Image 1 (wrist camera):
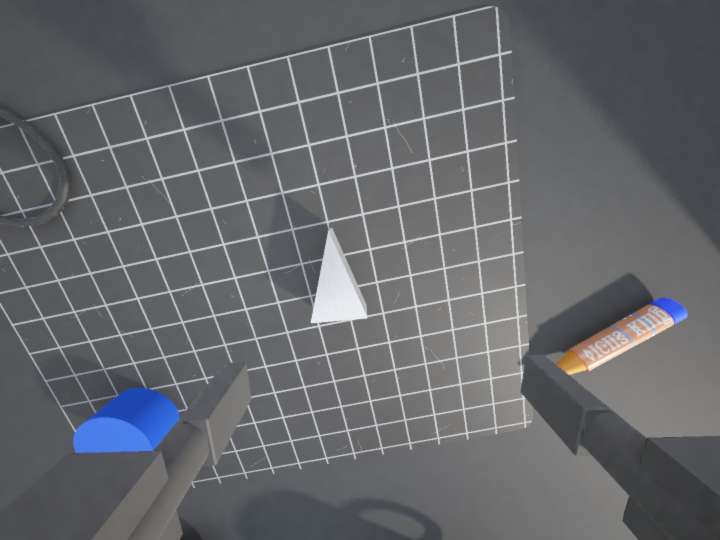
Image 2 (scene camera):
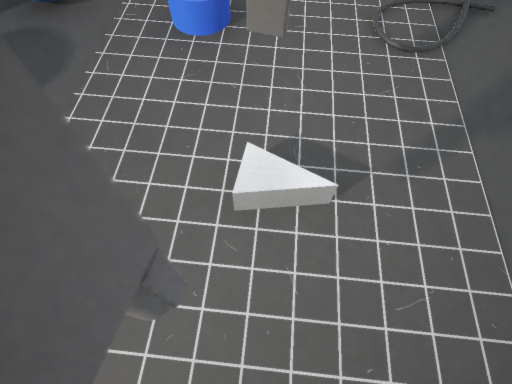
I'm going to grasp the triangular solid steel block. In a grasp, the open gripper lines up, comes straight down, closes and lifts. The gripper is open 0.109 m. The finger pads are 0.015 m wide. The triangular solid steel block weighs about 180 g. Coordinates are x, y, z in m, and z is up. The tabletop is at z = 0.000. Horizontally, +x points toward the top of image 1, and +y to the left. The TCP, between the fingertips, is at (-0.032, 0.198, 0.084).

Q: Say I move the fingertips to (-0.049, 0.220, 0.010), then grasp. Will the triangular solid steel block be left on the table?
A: Yes

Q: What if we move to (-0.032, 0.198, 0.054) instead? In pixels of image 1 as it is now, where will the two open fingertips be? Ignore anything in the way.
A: (272, 342) and (486, 337)

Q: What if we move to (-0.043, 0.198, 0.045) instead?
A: (279, 351) and (477, 347)

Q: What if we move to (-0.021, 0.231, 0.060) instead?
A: (196, 328) and (425, 323)

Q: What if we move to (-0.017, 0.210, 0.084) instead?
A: (213, 349) and (497, 342)

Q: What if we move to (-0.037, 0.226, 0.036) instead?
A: (233, 335) and (422, 330)

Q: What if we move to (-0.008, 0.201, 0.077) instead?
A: (240, 318) and (513, 311)

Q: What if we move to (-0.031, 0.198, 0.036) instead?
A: (281, 324) and (472, 319)
